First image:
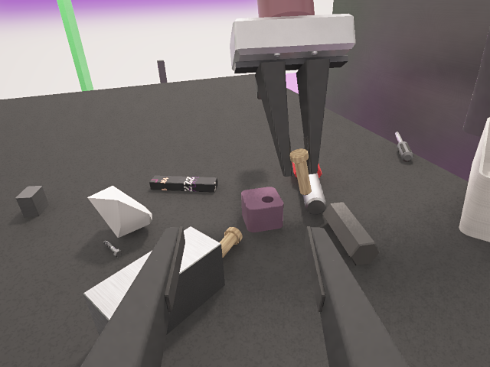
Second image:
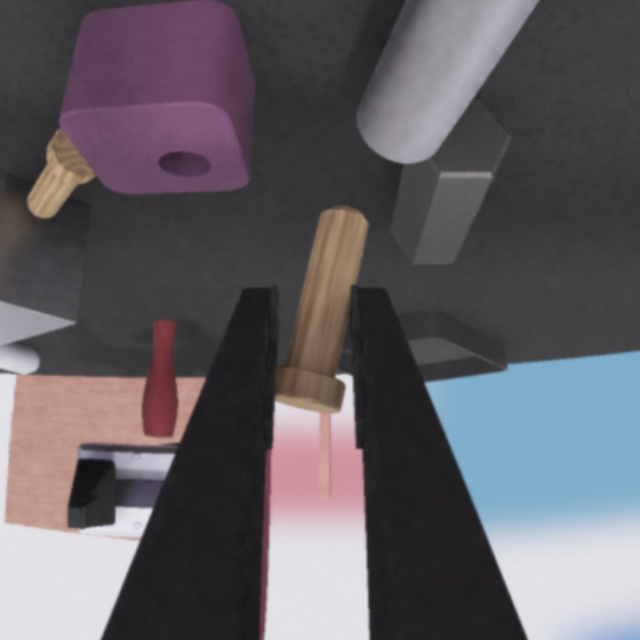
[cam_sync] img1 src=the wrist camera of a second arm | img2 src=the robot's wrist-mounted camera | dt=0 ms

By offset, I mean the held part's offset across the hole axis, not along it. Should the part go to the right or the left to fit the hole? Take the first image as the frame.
It should go to the left.

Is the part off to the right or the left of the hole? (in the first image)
It's off to the right.

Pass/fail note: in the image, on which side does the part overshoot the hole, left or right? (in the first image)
Right

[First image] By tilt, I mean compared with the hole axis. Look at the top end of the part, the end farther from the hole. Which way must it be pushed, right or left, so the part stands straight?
Right

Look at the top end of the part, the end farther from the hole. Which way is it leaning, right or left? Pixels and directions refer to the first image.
Left

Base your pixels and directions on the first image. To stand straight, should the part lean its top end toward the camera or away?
away
